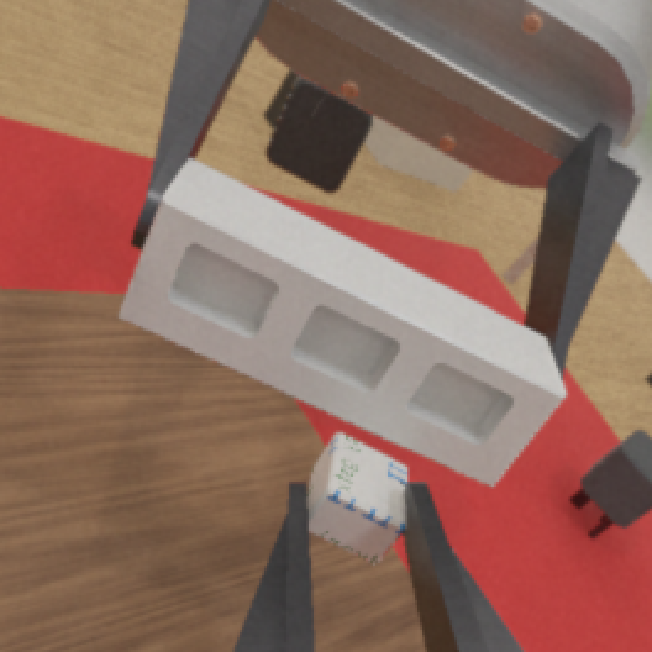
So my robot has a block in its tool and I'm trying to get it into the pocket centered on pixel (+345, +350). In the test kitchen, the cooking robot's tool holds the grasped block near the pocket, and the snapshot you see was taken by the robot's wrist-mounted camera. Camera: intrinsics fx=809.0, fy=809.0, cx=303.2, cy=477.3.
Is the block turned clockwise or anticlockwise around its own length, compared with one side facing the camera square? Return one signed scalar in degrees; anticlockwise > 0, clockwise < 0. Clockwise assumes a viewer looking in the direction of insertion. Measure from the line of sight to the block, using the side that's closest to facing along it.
-25
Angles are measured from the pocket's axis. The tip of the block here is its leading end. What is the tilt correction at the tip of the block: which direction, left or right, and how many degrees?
Left, 2°
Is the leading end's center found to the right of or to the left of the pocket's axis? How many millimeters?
Right, 4.7 mm
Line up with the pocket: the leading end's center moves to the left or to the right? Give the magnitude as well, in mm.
Left, 4.7 mm
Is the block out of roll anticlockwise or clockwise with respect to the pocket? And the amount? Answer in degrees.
Clockwise, 2°
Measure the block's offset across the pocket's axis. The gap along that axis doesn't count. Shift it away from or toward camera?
Toward
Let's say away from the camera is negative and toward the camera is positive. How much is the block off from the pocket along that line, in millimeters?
-29.4 mm
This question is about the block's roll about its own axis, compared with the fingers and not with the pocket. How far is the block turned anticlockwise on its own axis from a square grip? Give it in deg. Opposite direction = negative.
-27
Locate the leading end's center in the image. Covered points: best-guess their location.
x=360, y=468
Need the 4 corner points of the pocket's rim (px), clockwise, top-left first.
x=317, y=301, x=404, y=343, x=371, y=395, x=287, y=357
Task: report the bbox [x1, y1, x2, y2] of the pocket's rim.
[287, 301, 404, 395]
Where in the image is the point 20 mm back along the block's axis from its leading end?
x=354, y=520
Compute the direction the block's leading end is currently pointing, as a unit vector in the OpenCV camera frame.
[0.12, -0.57, 0.81]
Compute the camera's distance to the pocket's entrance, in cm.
17.7 cm
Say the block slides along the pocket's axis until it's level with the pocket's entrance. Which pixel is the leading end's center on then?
x=360, y=462
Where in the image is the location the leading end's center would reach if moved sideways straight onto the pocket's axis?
x=345, y=355
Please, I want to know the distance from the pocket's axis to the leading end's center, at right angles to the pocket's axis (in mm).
29.7 mm
